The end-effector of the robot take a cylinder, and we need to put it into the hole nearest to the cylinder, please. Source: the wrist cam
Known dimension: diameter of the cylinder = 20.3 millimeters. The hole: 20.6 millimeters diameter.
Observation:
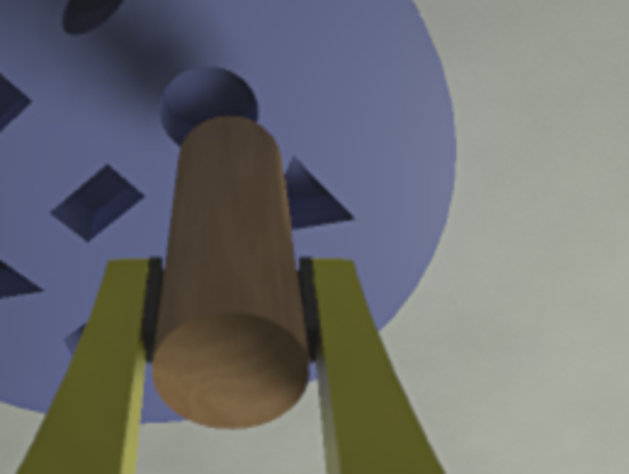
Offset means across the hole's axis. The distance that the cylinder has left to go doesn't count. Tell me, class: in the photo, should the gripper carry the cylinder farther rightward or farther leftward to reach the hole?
It should carry it farther leftward.

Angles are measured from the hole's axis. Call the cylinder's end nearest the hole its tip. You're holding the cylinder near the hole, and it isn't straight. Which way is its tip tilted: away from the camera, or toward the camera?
away

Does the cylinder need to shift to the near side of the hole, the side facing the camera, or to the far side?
near

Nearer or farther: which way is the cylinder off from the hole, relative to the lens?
Farther

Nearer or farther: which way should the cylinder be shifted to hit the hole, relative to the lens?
Nearer
